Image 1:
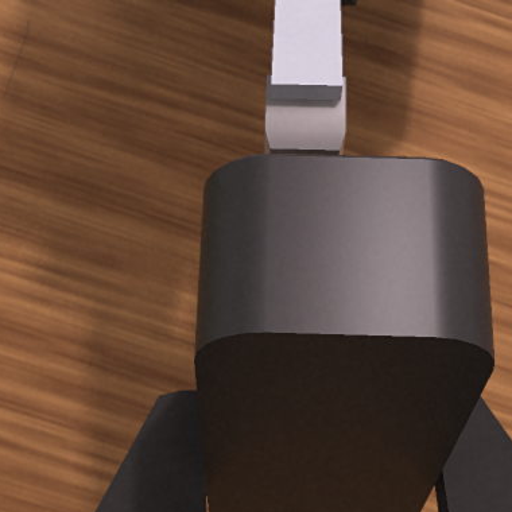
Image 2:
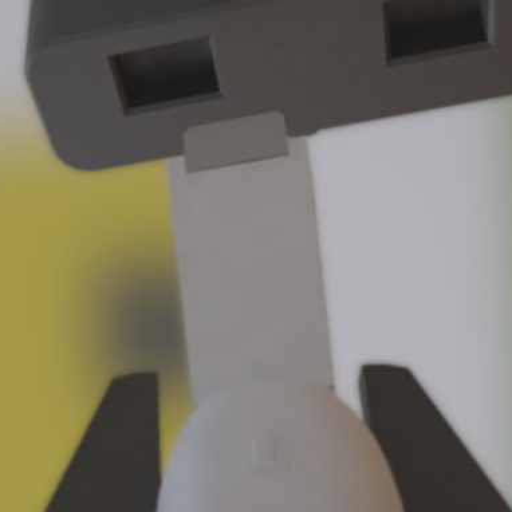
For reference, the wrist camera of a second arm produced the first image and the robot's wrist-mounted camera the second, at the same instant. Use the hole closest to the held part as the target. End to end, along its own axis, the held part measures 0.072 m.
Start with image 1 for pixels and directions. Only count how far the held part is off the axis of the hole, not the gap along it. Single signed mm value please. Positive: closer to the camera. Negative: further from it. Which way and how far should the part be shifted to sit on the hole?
8.4
